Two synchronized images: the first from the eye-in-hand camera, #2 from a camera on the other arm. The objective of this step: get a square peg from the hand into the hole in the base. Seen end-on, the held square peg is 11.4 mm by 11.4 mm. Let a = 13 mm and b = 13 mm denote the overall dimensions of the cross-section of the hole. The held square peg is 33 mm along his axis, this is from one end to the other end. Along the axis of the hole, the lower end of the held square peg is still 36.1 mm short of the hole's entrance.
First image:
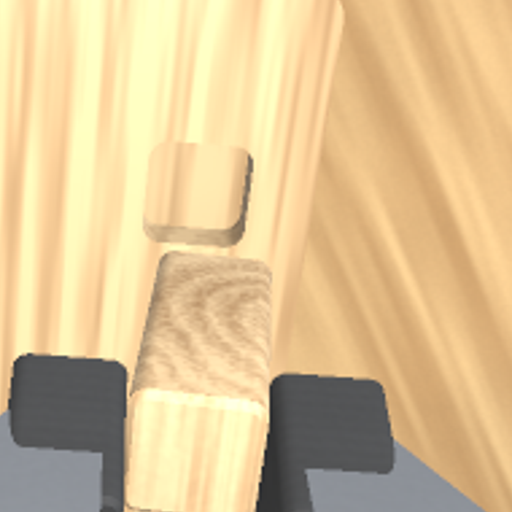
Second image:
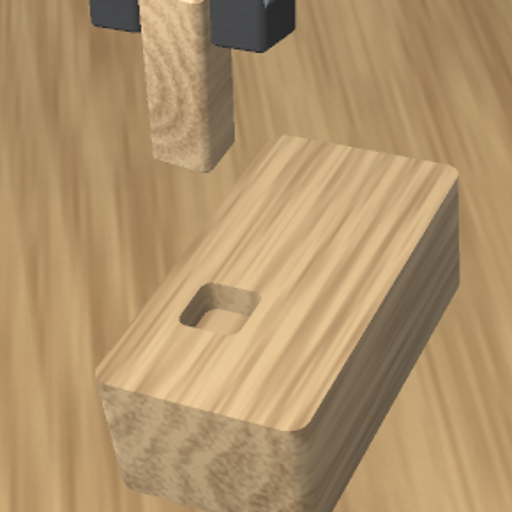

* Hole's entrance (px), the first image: [197, 195]
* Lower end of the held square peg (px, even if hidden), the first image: [210, 306]
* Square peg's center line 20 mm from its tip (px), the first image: [200, 390]
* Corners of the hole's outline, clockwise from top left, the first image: [150, 139], [256, 148], [242, 248], [140, 240]
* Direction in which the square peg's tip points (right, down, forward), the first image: [0.13, -0.50, 0.86]
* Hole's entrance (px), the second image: [220, 308]
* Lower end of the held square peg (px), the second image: [194, 150]
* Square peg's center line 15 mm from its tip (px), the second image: [189, 76]
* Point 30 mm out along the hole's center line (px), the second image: [198, 178]
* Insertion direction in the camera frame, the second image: [0.10, 0.68, 0.72]
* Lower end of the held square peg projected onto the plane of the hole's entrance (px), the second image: [221, 309]
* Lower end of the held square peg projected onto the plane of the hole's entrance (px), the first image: [194, 194]
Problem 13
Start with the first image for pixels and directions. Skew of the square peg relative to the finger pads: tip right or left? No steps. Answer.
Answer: Right
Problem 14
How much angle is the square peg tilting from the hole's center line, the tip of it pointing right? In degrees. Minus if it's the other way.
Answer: 5
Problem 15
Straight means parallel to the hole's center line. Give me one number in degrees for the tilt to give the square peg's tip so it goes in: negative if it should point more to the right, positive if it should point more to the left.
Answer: +5°
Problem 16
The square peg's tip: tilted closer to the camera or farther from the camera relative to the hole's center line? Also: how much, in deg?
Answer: 1° farther
